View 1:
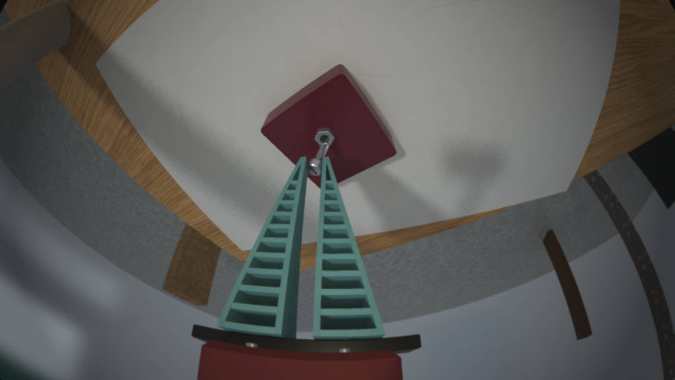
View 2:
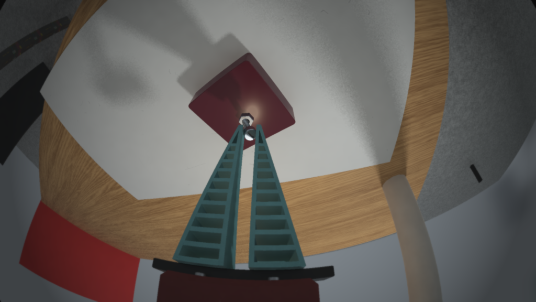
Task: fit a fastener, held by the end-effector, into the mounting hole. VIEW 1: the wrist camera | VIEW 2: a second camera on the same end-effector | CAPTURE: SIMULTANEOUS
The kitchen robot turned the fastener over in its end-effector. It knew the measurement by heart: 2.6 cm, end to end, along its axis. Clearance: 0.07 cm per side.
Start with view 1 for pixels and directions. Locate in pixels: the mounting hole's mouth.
(324, 139)
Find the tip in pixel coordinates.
(325, 145)
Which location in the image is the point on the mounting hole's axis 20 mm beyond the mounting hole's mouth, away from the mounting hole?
(323, 155)
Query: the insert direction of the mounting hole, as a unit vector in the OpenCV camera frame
[-0.01, -0.73, 0.68]
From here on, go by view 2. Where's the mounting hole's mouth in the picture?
(246, 121)
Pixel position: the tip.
(244, 121)
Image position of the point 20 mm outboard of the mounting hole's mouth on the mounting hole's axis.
(244, 134)
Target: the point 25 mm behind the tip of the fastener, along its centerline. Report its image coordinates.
(250, 134)
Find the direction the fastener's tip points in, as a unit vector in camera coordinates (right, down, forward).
[-0.30, -0.61, 0.74]
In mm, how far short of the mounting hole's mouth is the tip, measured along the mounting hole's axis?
3.7 mm
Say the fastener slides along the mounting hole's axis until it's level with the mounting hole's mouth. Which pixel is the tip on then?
(245, 118)
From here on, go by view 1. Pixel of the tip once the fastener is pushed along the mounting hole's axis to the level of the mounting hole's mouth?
(325, 142)
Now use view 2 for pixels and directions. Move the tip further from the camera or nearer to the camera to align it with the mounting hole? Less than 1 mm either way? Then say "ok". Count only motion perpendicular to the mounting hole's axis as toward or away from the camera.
further
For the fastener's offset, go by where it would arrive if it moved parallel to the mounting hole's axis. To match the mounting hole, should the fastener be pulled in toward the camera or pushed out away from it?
Pushed out
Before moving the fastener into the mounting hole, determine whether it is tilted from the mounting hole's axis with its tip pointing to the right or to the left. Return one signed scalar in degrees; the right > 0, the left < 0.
-15
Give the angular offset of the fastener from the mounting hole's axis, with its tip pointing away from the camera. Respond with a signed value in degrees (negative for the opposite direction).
11
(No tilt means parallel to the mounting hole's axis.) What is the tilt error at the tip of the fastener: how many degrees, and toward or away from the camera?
11° away from the camera
